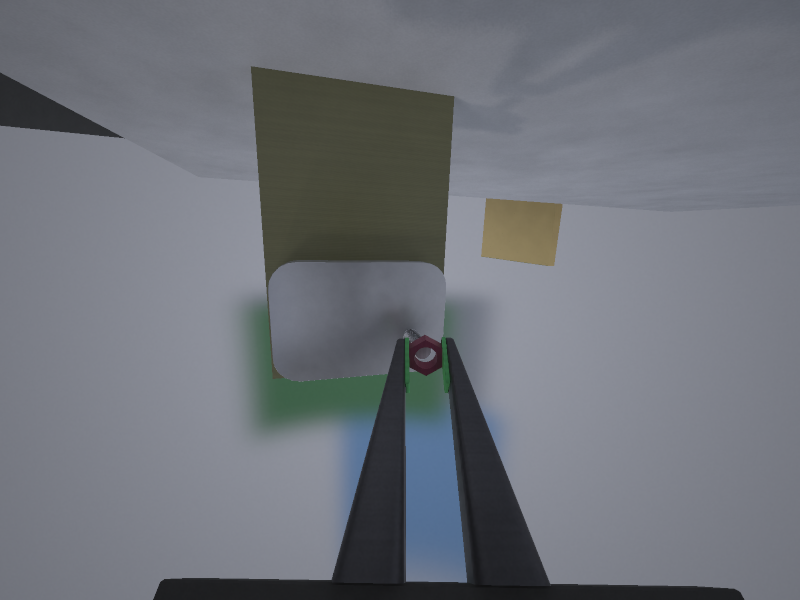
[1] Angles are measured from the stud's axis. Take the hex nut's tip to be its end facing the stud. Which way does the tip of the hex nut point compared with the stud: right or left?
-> Right
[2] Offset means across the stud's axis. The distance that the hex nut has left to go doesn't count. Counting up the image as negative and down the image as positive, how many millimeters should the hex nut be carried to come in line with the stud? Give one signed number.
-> +1 mm
